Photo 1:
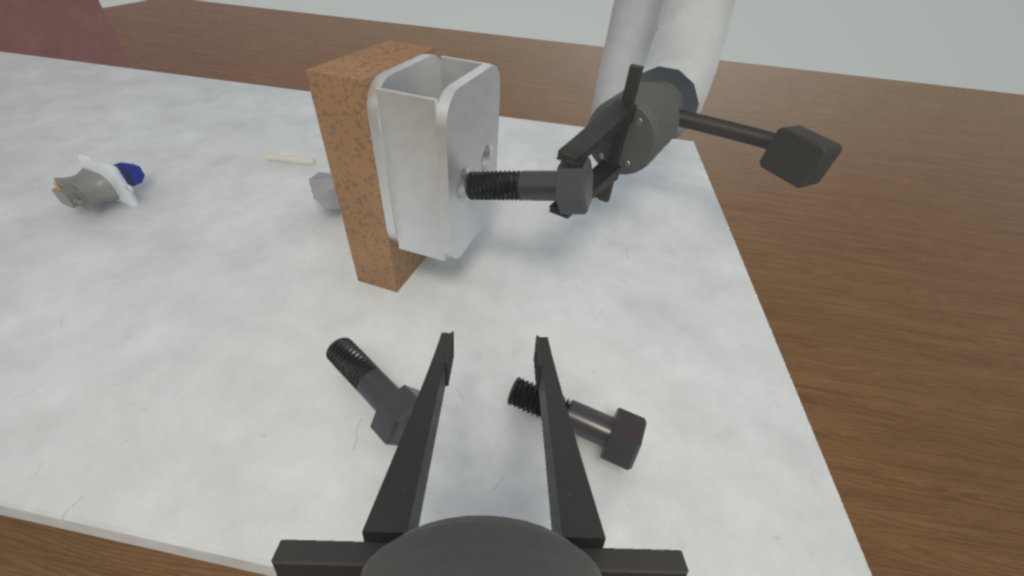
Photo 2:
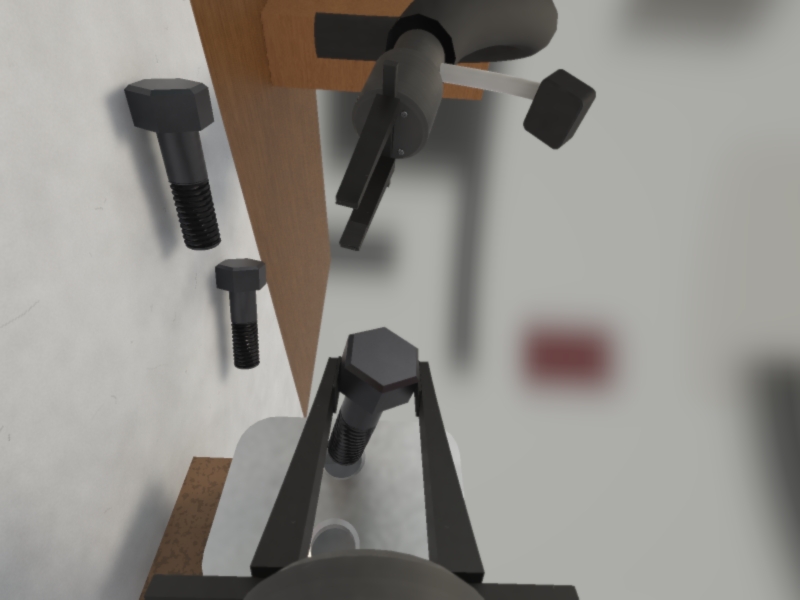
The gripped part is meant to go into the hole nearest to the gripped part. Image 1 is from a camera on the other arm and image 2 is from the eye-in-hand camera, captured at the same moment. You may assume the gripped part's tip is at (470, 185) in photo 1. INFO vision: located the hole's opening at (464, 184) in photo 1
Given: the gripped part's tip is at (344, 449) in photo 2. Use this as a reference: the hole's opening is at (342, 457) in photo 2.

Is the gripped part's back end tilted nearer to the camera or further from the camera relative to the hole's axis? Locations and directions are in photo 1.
Nearer
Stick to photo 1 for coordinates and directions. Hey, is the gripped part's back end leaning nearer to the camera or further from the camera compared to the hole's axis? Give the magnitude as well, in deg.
6° nearer
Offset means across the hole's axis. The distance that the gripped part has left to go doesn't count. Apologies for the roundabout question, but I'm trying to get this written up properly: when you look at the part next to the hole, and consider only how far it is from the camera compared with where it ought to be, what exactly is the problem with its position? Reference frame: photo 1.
It's too close to the camera
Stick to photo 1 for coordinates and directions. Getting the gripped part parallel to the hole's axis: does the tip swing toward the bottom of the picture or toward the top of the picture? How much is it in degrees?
12° up
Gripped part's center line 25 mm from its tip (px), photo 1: (503, 185)
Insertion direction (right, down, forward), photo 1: [-0.94, -0.27, 0.20]
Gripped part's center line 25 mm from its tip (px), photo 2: (354, 425)
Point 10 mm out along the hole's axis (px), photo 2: (341, 448)
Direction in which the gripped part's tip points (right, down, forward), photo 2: [-0.28, 0.69, 0.67]
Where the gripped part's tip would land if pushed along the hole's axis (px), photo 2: (345, 454)
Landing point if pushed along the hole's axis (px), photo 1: (462, 183)
